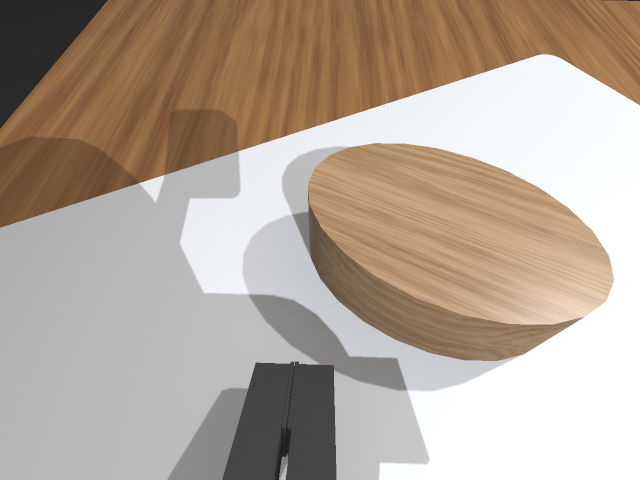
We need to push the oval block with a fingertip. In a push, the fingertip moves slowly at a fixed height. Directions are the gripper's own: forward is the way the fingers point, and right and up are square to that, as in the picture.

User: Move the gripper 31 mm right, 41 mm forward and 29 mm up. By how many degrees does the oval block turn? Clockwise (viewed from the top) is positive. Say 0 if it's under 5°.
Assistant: 14

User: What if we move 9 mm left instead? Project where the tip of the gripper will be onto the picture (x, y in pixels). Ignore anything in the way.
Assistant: (267, 373)

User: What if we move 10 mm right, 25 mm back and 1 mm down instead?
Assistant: (322, 443)
